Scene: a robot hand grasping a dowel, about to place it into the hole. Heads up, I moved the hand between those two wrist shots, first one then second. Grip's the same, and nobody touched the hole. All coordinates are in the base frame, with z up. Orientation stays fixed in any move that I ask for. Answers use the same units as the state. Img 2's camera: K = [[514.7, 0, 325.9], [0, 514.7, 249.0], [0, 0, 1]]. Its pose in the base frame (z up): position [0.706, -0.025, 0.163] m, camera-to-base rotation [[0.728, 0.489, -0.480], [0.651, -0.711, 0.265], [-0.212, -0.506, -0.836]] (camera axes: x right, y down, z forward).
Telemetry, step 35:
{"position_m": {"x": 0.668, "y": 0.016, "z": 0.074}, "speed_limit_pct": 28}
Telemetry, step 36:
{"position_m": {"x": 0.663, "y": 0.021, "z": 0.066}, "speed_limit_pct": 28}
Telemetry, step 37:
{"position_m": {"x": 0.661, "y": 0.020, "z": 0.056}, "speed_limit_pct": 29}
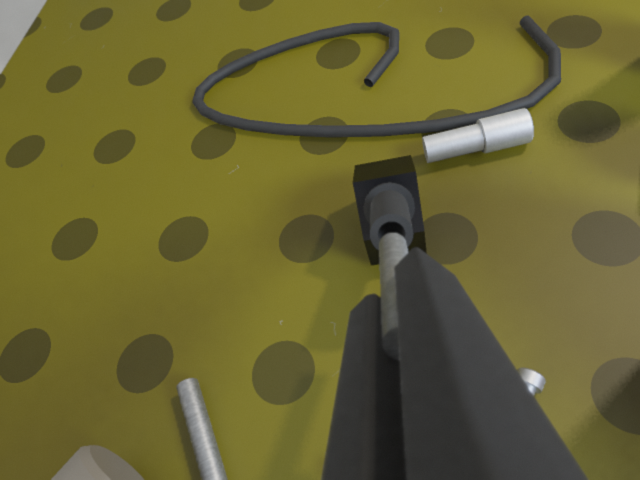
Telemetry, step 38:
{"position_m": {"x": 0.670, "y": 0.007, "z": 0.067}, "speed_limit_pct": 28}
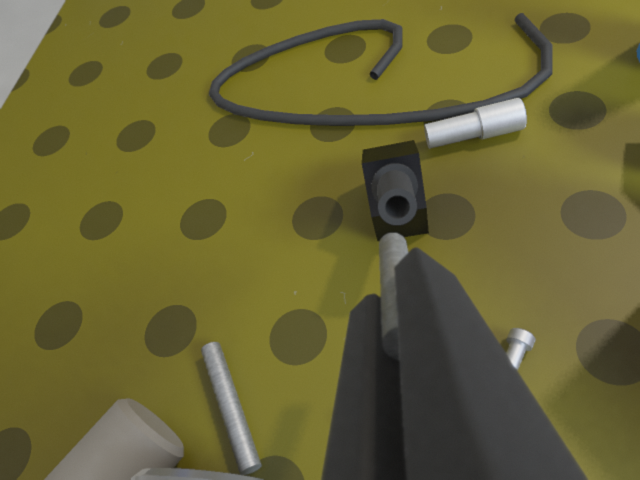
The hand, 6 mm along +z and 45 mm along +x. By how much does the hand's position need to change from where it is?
{"x": 0.045, "y": 0.000, "z": 0.006}
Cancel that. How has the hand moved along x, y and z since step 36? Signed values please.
{"x": 0.007, "y": -0.014, "z": 0.001}
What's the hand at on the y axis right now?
0.007 m
